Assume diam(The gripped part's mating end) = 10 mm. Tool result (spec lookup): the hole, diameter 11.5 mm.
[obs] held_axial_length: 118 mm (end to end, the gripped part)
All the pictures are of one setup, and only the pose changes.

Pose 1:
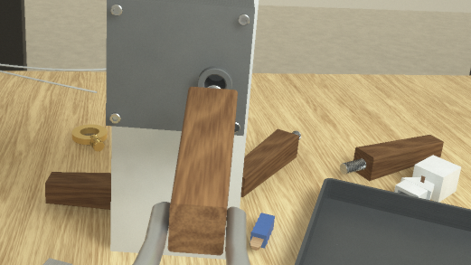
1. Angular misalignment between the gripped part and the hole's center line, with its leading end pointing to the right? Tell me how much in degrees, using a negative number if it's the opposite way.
0
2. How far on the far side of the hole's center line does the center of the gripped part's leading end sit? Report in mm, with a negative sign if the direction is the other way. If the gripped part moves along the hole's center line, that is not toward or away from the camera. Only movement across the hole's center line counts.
0.4

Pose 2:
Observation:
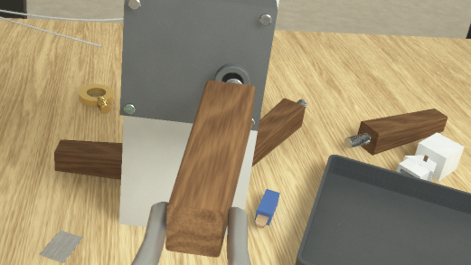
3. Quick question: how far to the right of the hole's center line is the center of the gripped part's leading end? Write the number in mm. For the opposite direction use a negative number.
1.0
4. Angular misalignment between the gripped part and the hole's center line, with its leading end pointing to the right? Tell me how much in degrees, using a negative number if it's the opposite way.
5
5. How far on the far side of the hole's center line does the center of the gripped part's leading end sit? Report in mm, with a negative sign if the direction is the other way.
-2.0

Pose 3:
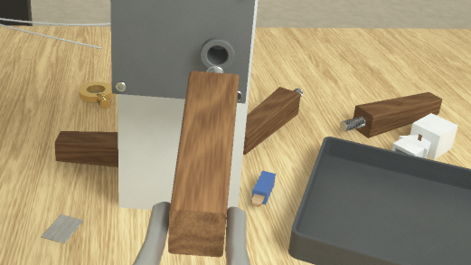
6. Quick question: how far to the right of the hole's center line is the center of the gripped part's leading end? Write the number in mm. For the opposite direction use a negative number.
0.0
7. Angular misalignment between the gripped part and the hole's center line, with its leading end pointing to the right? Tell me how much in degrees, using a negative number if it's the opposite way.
0
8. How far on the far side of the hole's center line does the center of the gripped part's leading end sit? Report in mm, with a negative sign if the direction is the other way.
0.0

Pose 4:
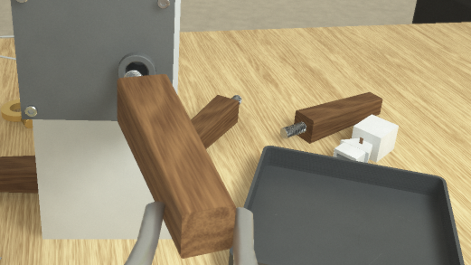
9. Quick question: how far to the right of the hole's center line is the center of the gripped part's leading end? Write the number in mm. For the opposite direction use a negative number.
-1.3
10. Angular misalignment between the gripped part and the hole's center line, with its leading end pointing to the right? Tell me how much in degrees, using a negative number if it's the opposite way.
-16
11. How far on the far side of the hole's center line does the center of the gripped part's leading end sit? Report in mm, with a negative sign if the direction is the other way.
2.0

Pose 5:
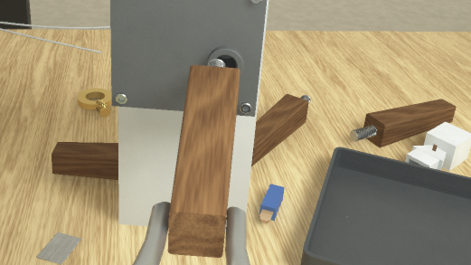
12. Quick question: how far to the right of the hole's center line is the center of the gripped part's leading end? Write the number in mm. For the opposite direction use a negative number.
-4.4
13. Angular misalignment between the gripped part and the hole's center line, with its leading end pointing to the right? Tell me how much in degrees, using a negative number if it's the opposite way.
0
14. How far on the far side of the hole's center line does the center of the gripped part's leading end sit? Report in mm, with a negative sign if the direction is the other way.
-0.1

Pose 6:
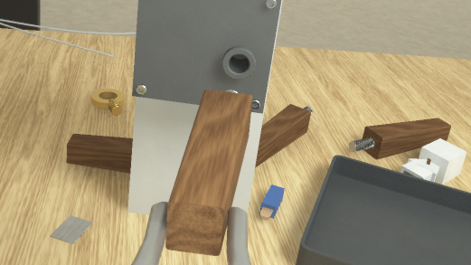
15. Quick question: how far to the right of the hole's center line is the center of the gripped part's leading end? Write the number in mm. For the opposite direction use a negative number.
-2.4
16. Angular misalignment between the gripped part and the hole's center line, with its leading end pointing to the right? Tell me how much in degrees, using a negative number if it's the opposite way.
3
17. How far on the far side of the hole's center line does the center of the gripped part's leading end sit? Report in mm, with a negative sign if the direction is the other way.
8.3

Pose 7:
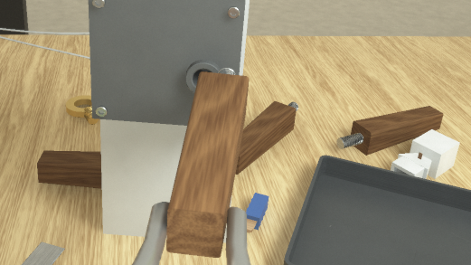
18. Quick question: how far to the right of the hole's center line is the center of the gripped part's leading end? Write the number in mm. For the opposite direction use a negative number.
11.5
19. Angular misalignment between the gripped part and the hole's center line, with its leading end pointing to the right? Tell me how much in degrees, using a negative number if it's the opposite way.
3
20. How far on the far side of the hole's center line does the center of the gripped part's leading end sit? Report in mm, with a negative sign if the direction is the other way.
-4.2

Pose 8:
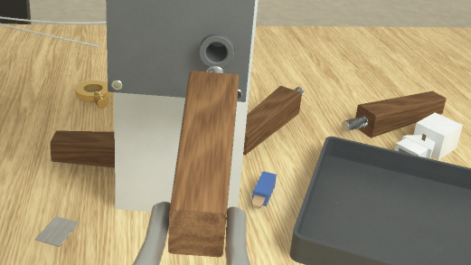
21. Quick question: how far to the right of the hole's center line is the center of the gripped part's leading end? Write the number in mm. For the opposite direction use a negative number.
0.6
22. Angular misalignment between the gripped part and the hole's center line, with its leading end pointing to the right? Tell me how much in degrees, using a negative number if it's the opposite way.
0
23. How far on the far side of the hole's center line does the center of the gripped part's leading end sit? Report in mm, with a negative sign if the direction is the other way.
5.4
